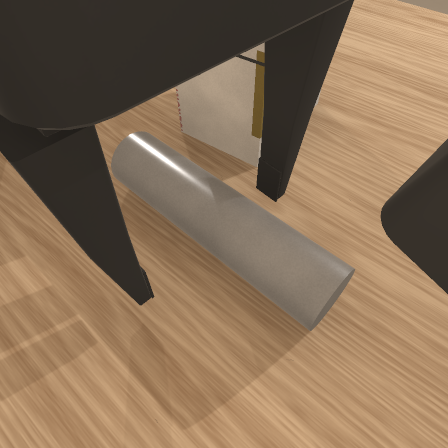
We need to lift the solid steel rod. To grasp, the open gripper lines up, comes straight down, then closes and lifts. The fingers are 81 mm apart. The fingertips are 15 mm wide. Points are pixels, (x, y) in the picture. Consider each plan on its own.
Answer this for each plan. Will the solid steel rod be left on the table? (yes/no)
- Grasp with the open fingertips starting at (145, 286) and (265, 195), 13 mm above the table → no
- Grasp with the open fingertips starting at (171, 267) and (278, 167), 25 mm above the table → yes
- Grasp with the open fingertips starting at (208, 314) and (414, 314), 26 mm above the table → yes
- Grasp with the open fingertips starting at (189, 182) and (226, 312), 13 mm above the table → yes
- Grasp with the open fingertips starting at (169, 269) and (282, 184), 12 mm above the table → no
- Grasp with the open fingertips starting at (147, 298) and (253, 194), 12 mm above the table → no
